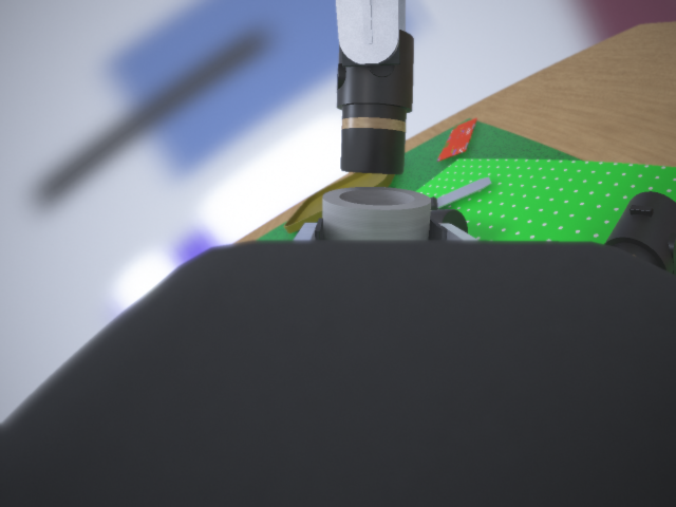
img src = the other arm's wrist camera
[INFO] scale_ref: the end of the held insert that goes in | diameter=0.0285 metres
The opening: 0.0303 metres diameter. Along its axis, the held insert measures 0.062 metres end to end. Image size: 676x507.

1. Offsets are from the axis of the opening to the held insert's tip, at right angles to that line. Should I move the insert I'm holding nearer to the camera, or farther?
I should move it nearer.
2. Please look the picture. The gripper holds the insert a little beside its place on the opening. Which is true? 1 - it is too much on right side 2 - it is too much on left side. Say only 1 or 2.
2
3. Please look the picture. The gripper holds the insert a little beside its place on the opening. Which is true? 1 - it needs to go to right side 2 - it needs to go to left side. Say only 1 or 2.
1
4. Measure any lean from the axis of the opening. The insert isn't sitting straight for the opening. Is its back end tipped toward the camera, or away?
Away
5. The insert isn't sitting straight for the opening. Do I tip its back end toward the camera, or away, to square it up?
Toward
